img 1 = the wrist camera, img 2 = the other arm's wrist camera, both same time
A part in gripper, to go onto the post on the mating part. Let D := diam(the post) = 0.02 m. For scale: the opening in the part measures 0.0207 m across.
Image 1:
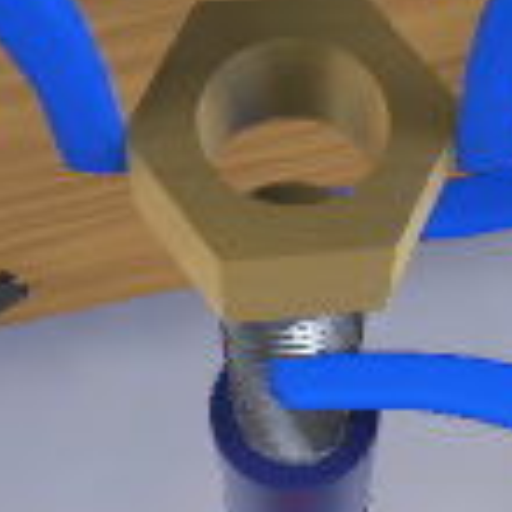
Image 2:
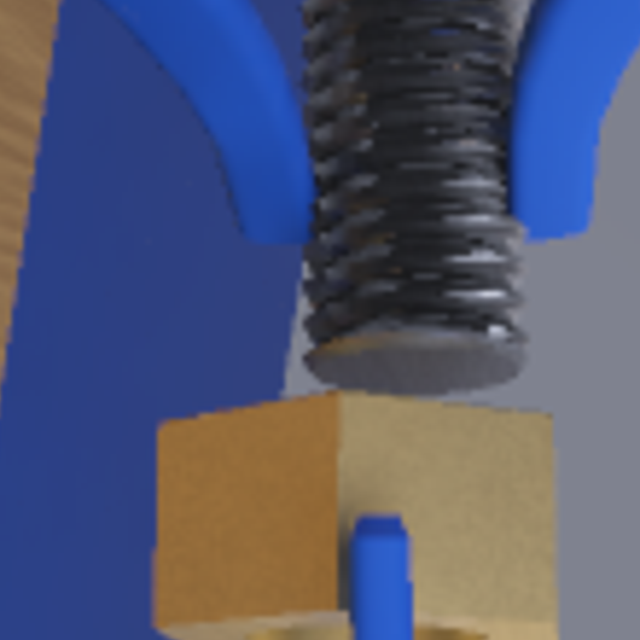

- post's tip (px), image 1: (289, 249)
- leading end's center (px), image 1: (290, 193)
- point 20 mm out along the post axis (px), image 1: (286, 171)
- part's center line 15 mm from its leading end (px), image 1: (292, 129)
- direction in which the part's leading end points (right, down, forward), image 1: [-0.01, 0.35, 0.94]
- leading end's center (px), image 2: (366, 442)
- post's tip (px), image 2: (416, 372)
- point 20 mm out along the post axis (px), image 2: (419, 602)
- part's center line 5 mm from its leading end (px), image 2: (366, 499)
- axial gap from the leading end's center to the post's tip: 6 mm
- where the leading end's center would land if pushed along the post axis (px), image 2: (366, 372)
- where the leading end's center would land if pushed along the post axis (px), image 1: (291, 217)
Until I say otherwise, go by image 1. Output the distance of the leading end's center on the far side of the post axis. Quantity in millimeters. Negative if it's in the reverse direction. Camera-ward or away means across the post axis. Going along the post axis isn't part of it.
+4
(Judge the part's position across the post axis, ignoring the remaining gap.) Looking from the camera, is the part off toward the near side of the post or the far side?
Far side
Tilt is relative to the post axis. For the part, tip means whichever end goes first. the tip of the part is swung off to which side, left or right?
left
